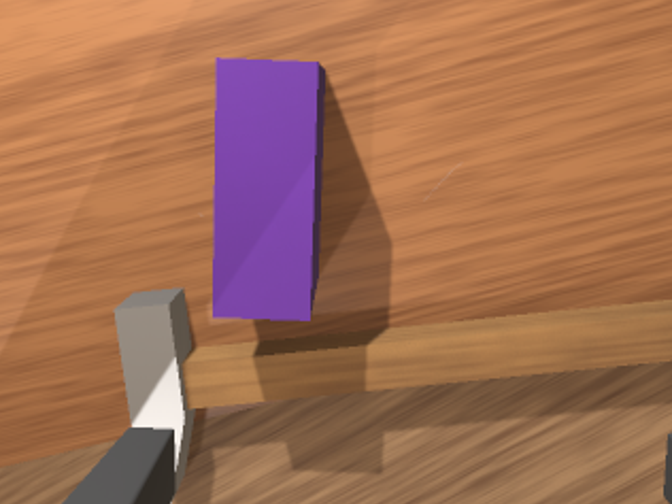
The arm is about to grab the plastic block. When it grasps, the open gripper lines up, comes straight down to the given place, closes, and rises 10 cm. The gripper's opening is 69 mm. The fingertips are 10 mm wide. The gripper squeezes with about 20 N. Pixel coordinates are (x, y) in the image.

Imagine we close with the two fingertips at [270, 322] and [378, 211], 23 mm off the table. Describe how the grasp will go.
It slips out as the fingers close.
